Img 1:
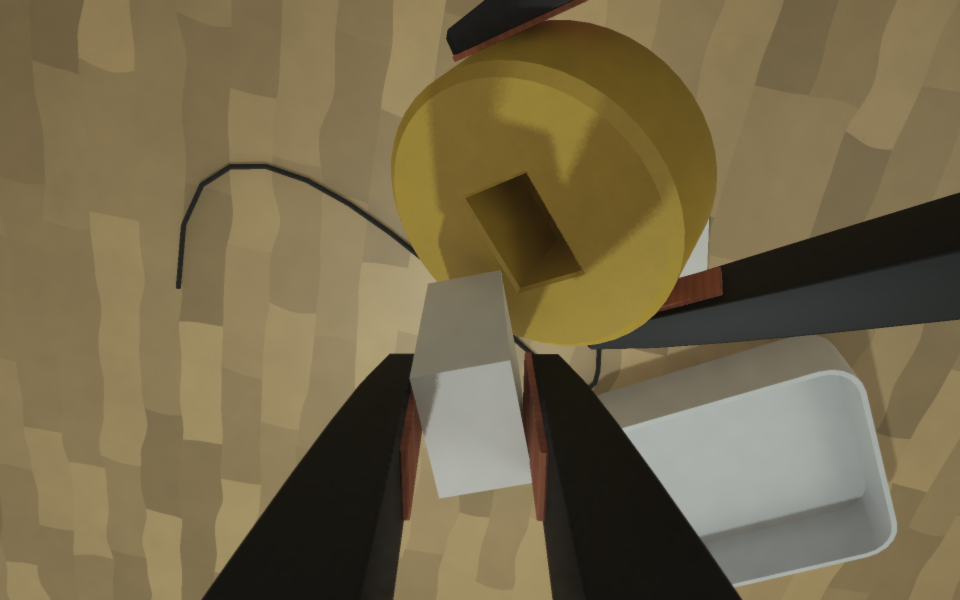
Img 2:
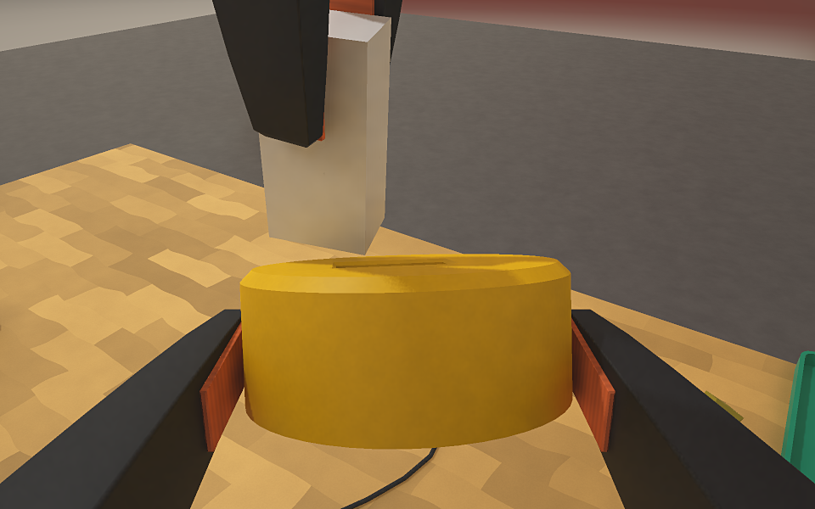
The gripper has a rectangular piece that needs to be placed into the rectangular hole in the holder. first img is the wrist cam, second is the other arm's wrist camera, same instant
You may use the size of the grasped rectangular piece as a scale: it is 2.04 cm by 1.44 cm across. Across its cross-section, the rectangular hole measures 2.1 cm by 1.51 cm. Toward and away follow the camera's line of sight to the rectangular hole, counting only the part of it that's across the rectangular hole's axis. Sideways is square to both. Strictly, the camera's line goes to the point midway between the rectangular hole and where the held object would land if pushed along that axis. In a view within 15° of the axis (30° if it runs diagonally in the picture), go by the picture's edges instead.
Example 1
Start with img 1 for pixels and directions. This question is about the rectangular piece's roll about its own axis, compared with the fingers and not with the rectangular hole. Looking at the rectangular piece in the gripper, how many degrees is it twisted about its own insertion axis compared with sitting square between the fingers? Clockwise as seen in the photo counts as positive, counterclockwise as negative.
-11°
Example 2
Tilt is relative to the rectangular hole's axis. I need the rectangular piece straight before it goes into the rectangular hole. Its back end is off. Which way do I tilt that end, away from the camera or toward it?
Away from the camera.
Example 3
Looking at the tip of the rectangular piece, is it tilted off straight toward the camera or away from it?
Away
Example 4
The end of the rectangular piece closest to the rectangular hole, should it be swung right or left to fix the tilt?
It should be swung right.
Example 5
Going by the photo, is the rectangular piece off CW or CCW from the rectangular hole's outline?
It's off 20° CW.
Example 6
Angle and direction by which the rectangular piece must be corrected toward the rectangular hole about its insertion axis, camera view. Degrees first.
20° counterclockwise
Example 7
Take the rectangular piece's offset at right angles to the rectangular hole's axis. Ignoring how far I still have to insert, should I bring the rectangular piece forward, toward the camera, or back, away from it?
I should bring it forward.
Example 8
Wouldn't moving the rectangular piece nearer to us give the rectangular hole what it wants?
Yes
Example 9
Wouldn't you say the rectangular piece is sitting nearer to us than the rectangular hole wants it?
No
